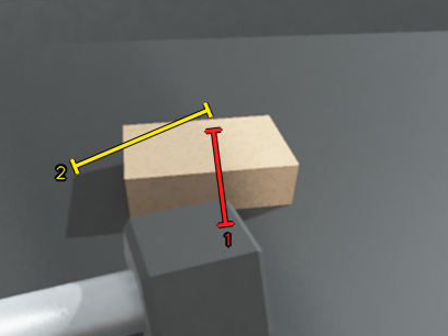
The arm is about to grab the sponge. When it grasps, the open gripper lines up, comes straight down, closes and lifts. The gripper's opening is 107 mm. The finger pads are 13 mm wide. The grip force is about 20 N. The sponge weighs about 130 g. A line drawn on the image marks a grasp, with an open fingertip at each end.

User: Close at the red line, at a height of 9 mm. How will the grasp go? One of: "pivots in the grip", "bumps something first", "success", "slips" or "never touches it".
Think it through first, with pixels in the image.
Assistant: Open fingertips: [213, 130] and [225, 224]
Way in: clear.
The fingers overlap it by 18 mm from their tips.
Width at the pads: 63 mm
Once gripped, the pads press on it about 5° from head-on.
Weight: about 130 g
Center of mass: [204, 163], 9 mm horizontally from the middle of where it's gripped
The pads can hold that.
Answer: success
